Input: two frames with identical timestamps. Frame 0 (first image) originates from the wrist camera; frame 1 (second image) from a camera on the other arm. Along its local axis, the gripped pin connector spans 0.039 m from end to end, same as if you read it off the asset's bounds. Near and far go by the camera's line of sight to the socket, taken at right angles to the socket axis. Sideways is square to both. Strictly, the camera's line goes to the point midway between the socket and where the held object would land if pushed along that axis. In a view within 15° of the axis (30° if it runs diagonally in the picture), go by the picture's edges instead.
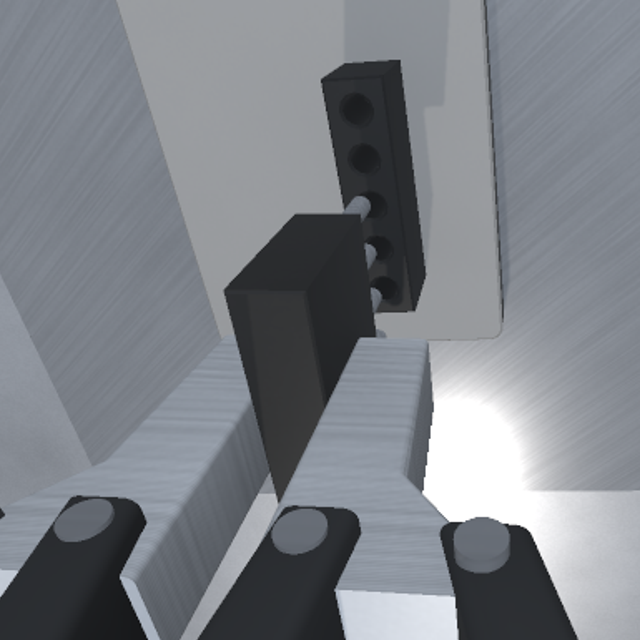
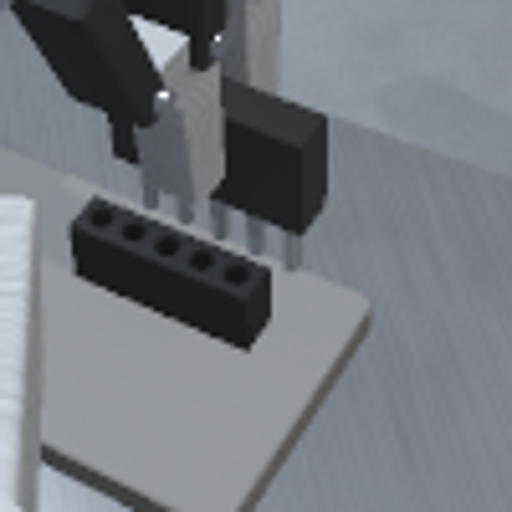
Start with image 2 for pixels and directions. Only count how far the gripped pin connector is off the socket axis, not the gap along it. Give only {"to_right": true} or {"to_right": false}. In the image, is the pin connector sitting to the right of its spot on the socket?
{"to_right": true}
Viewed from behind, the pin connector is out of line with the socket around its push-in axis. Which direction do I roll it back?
Counterclockwise
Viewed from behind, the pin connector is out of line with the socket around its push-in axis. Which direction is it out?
Clockwise
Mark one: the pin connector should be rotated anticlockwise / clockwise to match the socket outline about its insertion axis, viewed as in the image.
anticlockwise
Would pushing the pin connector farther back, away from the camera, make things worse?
No
